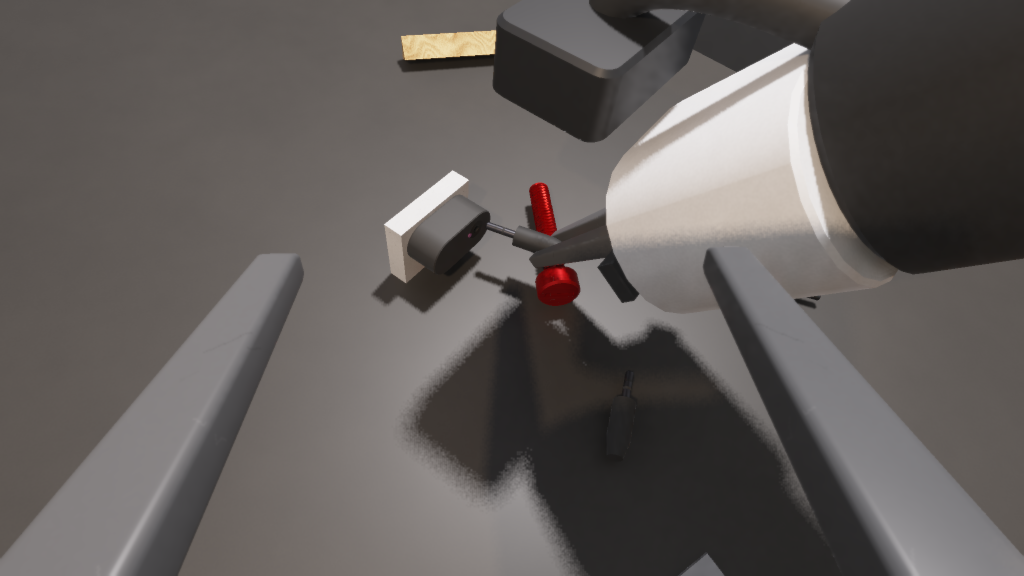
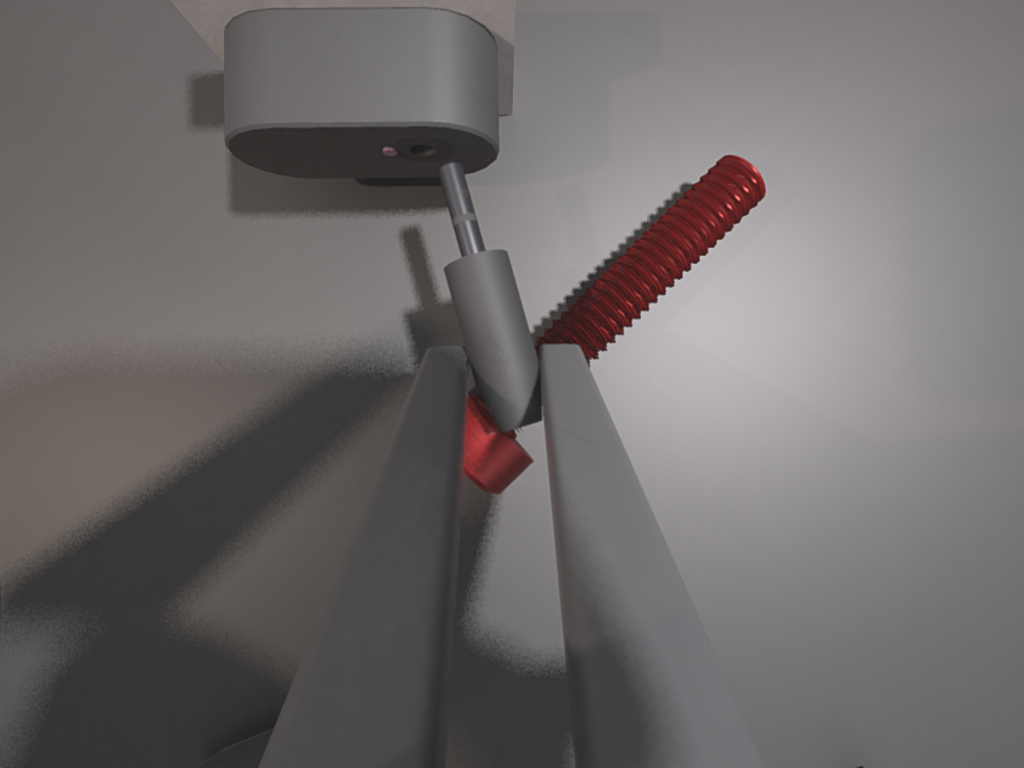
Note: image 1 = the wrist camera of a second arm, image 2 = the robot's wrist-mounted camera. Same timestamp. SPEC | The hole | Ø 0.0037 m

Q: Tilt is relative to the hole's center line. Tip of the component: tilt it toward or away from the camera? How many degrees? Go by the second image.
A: Toward, 2°
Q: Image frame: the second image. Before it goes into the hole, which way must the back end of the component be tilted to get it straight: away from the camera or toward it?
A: The back end must be tilted 2° away from the camera.
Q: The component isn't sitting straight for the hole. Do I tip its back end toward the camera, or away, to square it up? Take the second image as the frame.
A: Away
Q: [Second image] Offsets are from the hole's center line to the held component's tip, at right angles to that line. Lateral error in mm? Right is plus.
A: 3.6 mm
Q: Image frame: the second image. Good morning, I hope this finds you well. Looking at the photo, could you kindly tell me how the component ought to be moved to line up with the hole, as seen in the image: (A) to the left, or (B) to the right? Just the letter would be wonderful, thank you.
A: A
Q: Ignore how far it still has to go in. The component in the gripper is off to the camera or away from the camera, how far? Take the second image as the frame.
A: To the camera, 1.9 mm.
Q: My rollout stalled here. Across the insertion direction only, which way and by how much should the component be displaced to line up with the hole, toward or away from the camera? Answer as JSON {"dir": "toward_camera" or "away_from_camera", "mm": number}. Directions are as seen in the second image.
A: {"dir": "away_from_camera", "mm": 1.9}
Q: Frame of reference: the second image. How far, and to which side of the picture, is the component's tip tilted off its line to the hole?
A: 14° to the left
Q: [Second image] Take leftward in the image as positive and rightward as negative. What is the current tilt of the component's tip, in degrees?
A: 14°
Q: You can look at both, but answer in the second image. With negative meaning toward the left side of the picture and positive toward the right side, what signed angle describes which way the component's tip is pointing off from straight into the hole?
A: -14°
